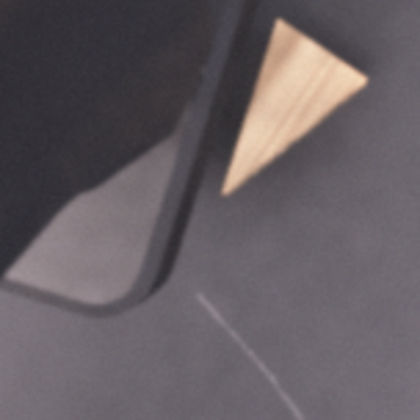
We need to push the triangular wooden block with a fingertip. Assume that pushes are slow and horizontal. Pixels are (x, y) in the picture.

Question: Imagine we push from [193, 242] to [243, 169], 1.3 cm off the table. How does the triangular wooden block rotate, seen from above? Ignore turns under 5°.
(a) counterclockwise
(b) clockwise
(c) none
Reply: c
